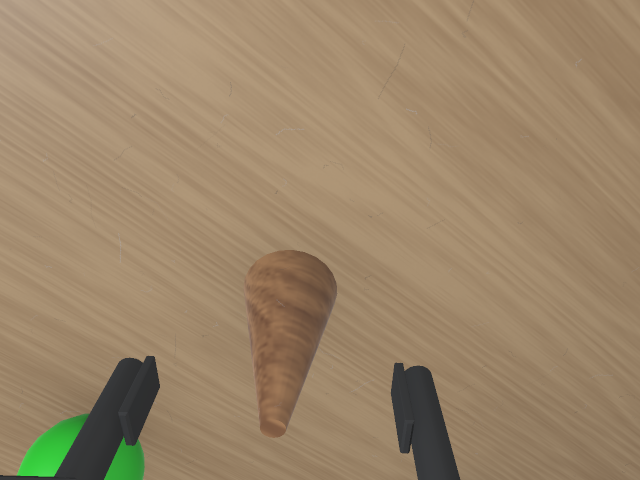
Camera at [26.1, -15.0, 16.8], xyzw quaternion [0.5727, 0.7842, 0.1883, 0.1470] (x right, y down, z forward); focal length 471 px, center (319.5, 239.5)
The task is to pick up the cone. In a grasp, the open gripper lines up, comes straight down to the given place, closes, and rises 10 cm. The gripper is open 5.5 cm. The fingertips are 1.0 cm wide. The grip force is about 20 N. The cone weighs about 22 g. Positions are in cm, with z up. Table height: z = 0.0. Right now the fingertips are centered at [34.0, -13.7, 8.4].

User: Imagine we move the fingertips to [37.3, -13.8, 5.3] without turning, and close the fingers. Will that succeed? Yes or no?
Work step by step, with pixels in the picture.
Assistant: Open fingertips: [171, 373] and [340, 377]
Their height above the table: 5.3 cm
Way in: clear.
The fingers overlap it by 1.9 cm from their tips.
Width at the pads: 1.6 cm
Once gripped, the pads press on it about 15° from head-on.
Weight: about 22 g
Center of mass: [286, 322], 0.2 cm horizontally from the middle of where it's gripped
The pads can hold that.
Answer: Yes
